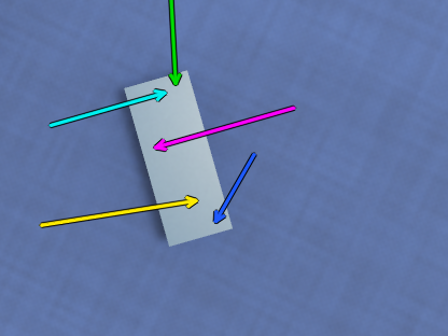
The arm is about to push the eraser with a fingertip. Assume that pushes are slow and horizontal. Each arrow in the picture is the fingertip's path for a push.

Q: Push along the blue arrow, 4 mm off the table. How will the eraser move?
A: It slides, and turns clockwise by about 25° (seen from above).

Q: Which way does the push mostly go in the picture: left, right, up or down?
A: down
